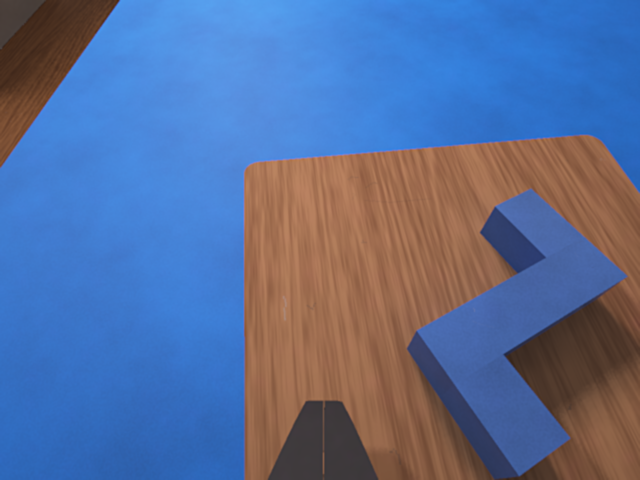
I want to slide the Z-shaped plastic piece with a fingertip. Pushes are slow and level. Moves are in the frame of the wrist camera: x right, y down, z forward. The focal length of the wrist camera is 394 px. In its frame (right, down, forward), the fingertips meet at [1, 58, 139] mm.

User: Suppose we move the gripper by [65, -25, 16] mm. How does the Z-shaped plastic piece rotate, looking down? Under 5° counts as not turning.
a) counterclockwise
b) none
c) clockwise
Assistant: b

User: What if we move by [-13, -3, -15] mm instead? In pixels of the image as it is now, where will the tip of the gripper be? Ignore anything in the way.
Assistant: [282, 416]

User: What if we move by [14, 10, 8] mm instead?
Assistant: [361, 422]

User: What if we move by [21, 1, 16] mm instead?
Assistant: [375, 390]
